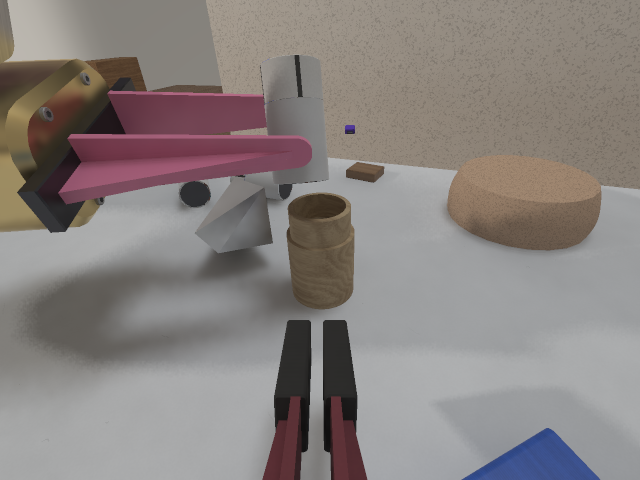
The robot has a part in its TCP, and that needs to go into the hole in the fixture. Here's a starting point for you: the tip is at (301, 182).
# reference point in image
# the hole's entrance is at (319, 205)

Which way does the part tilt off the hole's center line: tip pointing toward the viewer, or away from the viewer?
Toward
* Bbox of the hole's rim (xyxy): [292, 194, 346, 219]
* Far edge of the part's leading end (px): (302, 180)
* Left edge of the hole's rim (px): (292, 207)
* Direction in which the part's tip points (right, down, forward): [0.08, 0.97, 0.23]
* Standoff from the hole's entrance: 15 mm
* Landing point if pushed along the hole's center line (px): (303, 210)
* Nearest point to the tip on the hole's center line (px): (318, 177)
